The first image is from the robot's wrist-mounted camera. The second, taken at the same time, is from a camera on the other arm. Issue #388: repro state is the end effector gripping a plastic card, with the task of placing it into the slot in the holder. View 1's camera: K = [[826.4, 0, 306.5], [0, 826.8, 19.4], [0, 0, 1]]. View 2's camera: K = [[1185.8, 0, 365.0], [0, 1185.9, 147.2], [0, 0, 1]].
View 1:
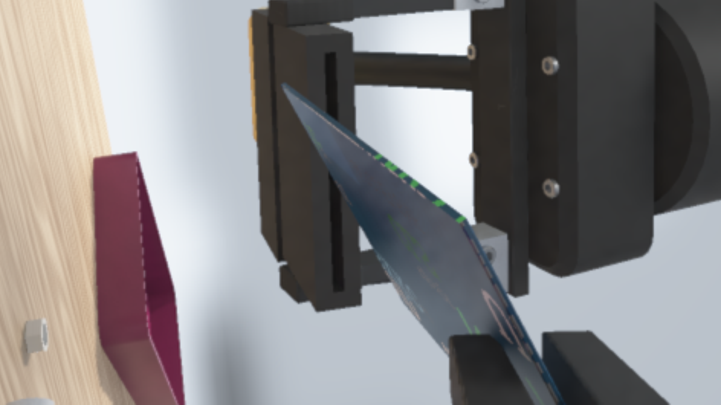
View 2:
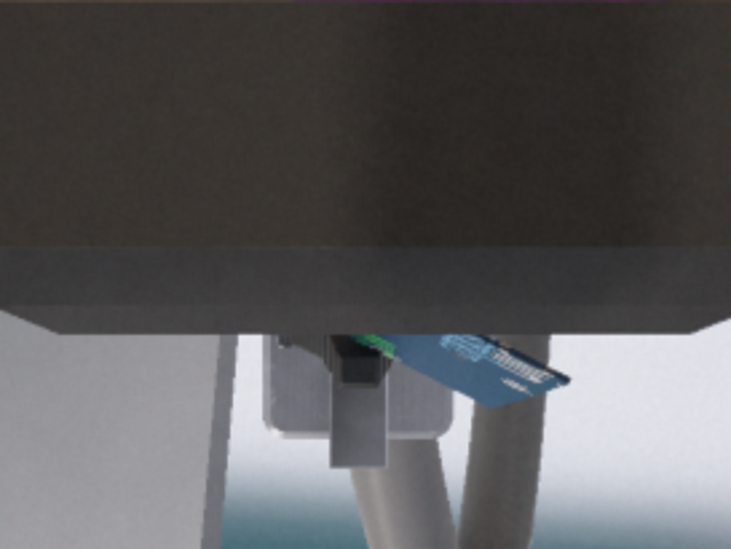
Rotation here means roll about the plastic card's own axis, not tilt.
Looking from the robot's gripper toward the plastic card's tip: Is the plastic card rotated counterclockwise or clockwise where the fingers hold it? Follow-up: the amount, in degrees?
27 deg counterclockwise
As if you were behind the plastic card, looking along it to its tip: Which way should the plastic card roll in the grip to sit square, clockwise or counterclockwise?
clockwise
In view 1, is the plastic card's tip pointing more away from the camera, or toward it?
away
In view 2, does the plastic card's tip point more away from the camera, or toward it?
toward
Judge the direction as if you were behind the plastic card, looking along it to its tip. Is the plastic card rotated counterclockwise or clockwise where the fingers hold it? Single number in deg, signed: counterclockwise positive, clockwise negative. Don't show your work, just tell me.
+27
